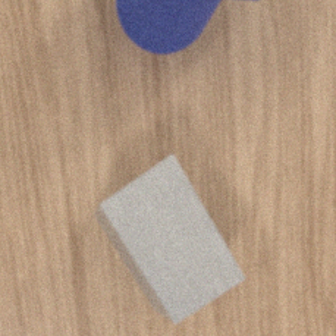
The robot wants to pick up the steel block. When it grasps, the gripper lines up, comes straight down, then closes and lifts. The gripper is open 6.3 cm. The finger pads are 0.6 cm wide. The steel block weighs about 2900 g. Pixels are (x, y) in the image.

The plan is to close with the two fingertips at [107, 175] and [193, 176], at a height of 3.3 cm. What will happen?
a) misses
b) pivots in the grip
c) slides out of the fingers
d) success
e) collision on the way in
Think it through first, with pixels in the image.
Way in: clear.
The fingers overlap it by 3.8 cm from their tips.
They meet a corner or a slope.
That's too steep for friction to hold.
Answer: c
